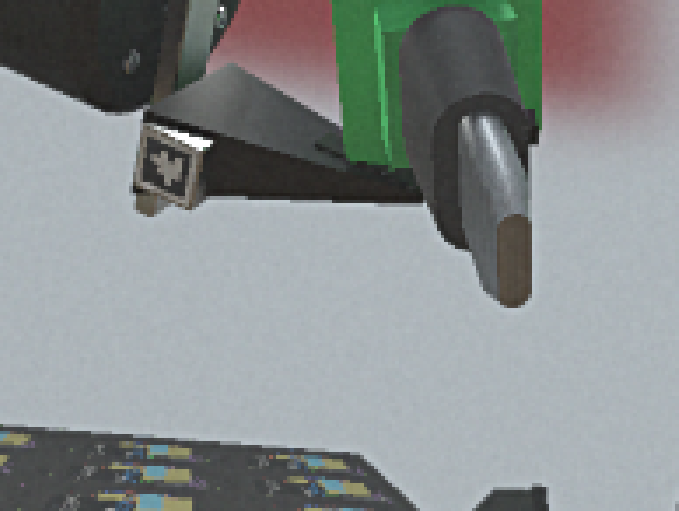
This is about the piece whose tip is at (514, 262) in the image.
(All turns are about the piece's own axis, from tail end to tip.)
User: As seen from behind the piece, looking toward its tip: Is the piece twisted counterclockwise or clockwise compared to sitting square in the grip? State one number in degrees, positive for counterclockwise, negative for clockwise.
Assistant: -17
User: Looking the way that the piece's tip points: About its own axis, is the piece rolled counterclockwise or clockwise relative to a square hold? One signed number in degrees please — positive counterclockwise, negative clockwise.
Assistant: -17
